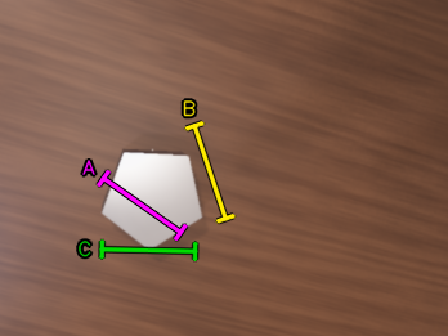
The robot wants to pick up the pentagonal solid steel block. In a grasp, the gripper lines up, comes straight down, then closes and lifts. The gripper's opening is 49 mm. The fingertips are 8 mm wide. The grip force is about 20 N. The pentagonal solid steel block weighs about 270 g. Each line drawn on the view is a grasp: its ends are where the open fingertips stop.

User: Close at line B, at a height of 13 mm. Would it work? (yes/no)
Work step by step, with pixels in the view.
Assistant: Open fingertips: (194, 125) and (225, 218)
Way in: clear.
Between the pads: nothing. They close 4 mm to the side of it.
Answer: no
